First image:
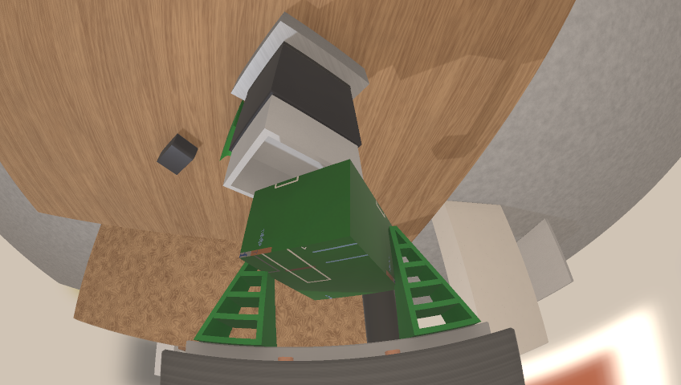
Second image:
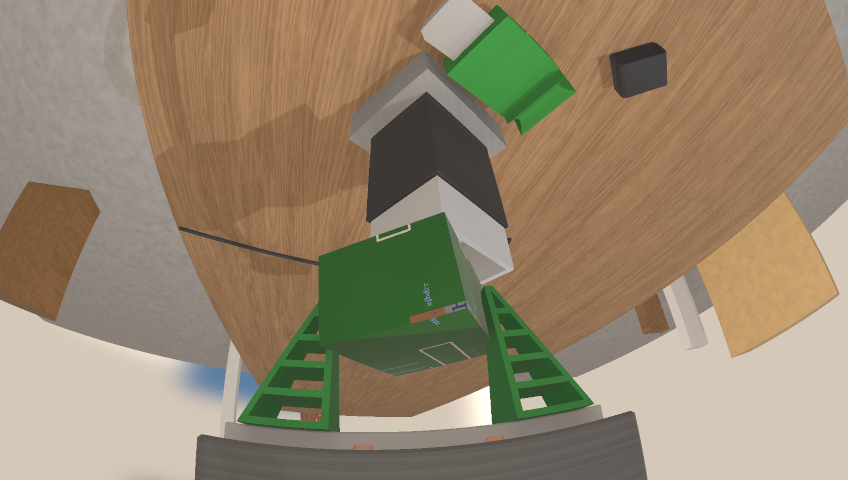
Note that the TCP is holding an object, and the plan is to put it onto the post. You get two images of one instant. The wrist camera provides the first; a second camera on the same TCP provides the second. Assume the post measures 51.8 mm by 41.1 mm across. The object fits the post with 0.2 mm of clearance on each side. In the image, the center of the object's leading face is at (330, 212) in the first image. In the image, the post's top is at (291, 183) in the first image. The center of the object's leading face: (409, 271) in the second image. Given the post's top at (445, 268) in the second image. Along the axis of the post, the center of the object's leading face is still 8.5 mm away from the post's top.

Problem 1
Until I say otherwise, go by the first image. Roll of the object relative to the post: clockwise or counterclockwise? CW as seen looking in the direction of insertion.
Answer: Clockwise

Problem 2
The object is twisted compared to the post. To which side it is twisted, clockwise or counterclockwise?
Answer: Clockwise

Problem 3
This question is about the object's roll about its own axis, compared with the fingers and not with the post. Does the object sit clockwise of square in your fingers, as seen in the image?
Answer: No

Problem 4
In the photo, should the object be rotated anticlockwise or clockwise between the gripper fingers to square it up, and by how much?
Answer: It should be rotated 26° clockwise between the fingers.

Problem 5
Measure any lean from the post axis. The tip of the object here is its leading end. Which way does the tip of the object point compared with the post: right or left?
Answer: Right

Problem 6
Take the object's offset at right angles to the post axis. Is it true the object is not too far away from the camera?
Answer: No

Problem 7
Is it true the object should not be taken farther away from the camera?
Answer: Yes
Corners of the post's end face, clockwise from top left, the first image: (264, 128), (363, 181), (310, 221), (222, 185)
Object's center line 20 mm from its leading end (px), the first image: (328, 250)
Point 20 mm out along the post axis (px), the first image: (289, 220)
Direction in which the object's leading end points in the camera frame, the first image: [0.02, -0.78, 0.62]
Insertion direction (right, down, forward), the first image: [-0.07, -0.78, 0.62]
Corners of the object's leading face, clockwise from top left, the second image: (318, 255), (444, 211), (480, 282), (387, 309)
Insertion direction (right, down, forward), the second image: [-0.06, -0.81, 0.58]
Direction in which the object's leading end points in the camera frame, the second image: [-0.16, -0.81, 0.56]
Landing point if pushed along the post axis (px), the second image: (408, 252)
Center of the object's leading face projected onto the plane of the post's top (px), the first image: (329, 197)
